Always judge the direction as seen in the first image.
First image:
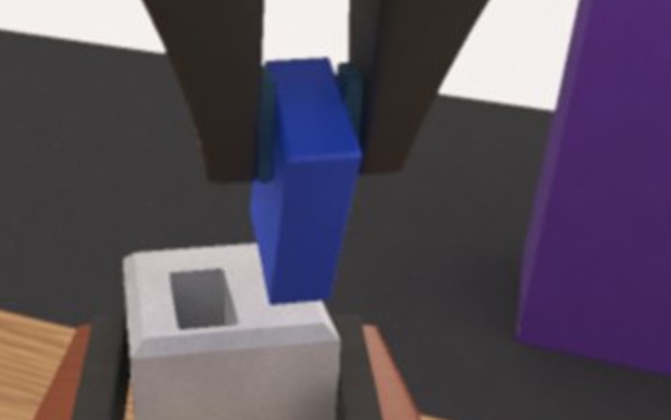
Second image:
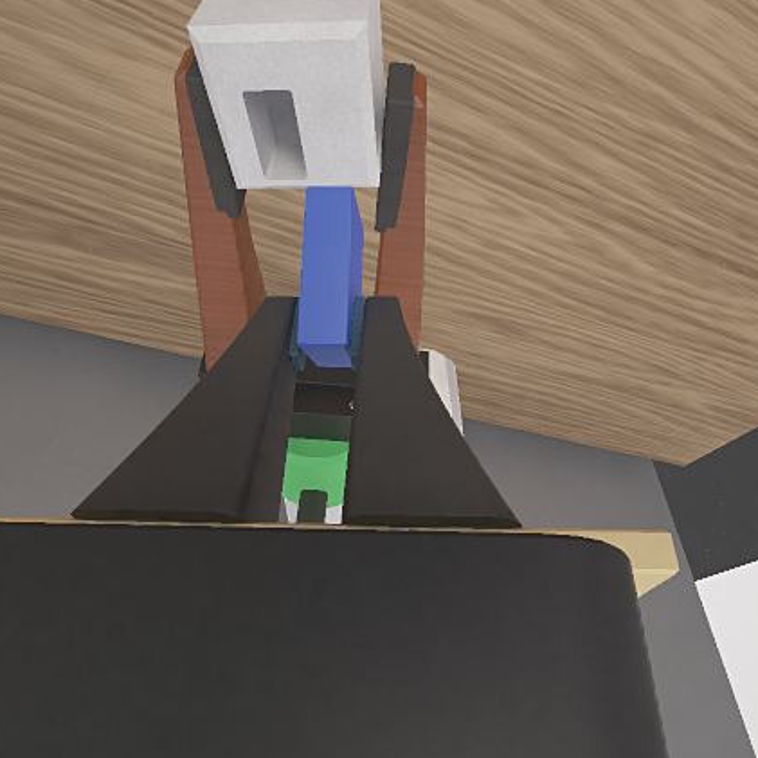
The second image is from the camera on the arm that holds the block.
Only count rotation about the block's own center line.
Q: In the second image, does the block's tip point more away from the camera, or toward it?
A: away
